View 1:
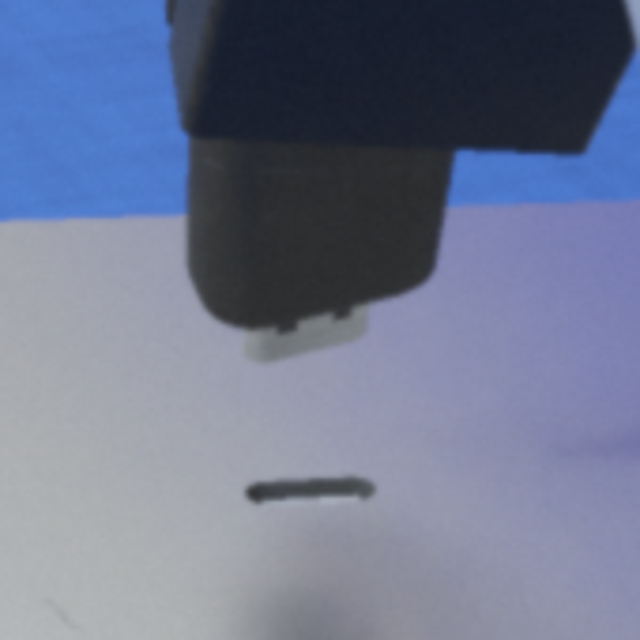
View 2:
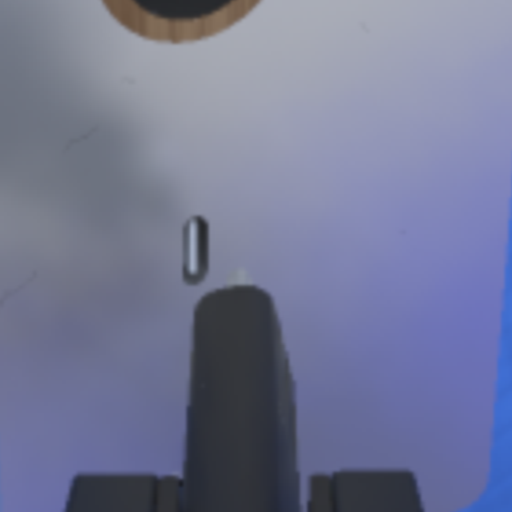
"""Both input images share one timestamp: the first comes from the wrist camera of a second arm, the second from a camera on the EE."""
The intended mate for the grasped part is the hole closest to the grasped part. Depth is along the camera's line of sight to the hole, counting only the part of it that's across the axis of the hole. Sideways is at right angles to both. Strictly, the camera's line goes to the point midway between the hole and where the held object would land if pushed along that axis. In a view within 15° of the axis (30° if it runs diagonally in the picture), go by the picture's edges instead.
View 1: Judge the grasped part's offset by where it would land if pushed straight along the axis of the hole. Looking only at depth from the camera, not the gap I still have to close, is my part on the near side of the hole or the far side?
It's on the far side.
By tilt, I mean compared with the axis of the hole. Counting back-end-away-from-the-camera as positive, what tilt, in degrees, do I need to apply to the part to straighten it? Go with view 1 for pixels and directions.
24 degrees
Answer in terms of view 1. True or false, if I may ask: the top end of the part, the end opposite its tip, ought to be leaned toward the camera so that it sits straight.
False
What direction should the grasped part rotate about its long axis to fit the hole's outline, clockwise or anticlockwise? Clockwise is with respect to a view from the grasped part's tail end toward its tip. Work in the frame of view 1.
clockwise
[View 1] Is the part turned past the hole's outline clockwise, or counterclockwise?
counterclockwise
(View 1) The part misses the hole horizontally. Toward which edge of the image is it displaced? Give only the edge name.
left
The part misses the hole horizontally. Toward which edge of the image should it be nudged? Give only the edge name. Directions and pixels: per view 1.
right
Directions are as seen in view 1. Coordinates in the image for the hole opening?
(310, 490)
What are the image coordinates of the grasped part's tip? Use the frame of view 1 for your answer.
(305, 339)
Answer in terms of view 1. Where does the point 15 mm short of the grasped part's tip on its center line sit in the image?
(321, 171)
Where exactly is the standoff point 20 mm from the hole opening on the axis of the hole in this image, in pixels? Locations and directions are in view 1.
(320, 202)
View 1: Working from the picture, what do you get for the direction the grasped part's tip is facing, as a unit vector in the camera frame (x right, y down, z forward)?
[-0.08, 0.41, 0.91]
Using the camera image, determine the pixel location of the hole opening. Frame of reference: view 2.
(195, 251)
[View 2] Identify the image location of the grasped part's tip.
(244, 301)
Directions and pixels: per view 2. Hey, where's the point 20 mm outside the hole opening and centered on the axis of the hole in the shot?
(273, 372)
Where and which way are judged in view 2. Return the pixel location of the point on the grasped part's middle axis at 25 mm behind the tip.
(244, 500)
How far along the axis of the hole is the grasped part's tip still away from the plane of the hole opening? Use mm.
10.3 mm
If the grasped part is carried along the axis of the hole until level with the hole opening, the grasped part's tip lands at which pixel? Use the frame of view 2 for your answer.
(206, 244)
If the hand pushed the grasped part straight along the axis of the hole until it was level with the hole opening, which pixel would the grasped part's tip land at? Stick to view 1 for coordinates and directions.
(300, 480)
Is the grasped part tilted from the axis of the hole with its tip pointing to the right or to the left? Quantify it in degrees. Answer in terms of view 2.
right, 21 degrees
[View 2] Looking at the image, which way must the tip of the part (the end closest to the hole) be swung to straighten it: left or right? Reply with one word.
left
